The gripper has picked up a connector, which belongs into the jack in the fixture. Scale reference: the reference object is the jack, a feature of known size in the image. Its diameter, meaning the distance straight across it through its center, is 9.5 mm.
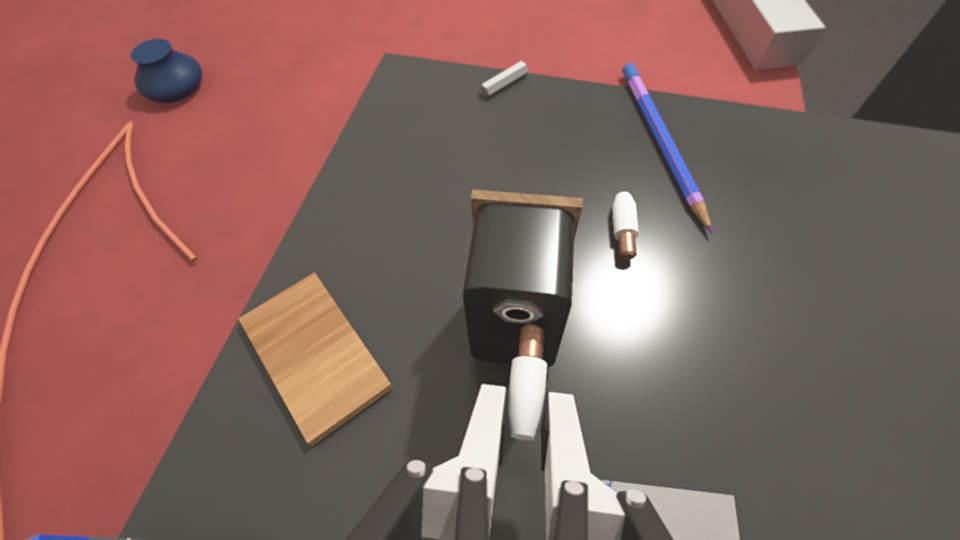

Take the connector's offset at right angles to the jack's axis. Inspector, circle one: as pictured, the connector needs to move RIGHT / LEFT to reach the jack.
Left
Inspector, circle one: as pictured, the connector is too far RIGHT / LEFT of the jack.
Right
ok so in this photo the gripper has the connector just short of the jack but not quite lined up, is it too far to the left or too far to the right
too far to the right
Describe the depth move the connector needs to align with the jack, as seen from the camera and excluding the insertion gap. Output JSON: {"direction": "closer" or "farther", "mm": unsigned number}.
{"direction": "closer", "mm": 6.8}
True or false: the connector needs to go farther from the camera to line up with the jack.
False
